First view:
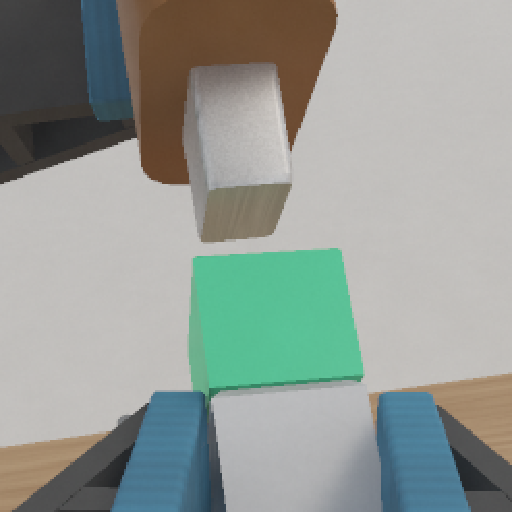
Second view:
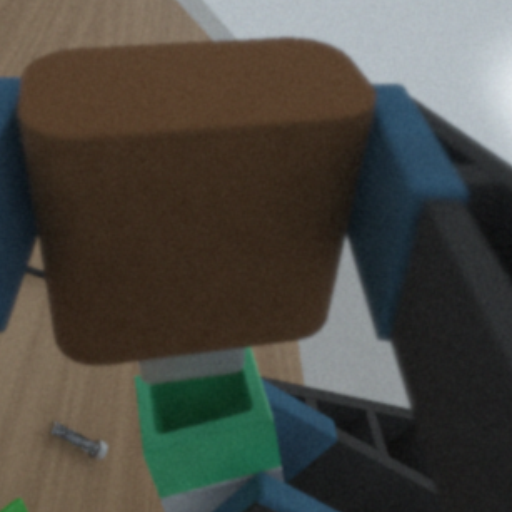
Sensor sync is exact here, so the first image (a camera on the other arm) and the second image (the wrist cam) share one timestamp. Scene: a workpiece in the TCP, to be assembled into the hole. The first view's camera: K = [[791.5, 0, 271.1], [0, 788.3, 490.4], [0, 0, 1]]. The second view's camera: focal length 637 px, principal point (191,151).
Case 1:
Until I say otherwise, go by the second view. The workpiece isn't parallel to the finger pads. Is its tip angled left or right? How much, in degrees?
1 degree left
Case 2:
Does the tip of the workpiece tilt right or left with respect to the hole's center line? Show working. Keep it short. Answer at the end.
Tip at (188,353)
50 mm back along its center line: (197,83)
If it were straight, that would be at (116,87)
The difference has a component of 77.9 px right
At about 8.45 px/mm, that's 77.9 / 8.45 = 9.2 mm
Its tail end leans asin(9.2 / 50) = 11° that way, so its tip points left
So: Left
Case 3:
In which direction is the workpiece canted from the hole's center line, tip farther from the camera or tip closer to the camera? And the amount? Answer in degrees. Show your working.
If it were straight, the workpiece would be seen about 39° from end-on
It's seen about 37° from end-on
Its tail end leans 39 - 37 = 2° closer to the camera, so its tip points farther from the camera
So: 2 degrees farther
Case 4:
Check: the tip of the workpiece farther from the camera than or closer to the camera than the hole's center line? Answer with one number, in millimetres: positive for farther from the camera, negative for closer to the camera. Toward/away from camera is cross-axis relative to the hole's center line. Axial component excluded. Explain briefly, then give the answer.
The second view: tip at (188,353), hole at (199,396)
The first view: tip at (243,214), hole at (255,302)
Let g be the gap along the axis, d the offset away from the second view's camera, and s the offset to the right in the second view
s ≈ 0.0 mm
In the second view it looks 6.7 mm out along the axis: 0.57 g + 0.82 d = 6.7
In the first view it looks 10.2 mm out along the axis: 0.89 g - 0.1 d + 0.44 s = 10.2
Solving: g = 11.5 mm, d = 0.2 mm
So: +0.2
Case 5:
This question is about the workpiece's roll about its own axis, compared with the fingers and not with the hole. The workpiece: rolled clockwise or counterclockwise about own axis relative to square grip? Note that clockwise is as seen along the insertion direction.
Counterclockwise
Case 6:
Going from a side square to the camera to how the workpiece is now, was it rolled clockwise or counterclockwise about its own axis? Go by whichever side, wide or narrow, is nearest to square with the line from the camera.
Counterclockwise
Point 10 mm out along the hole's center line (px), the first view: (243,225)
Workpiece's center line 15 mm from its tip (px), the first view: (224,93)
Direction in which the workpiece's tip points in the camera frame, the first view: [0.15, 0.99, -0.05]
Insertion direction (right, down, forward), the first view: [0.14, 0.96, -0.24]
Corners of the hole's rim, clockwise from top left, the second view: (148,383), (240,359), (255,410), (155,436)
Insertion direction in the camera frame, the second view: [0.17, 0.81, 0.57]
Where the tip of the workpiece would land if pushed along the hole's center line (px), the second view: (199,395)
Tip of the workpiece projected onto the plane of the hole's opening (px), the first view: (257,301)
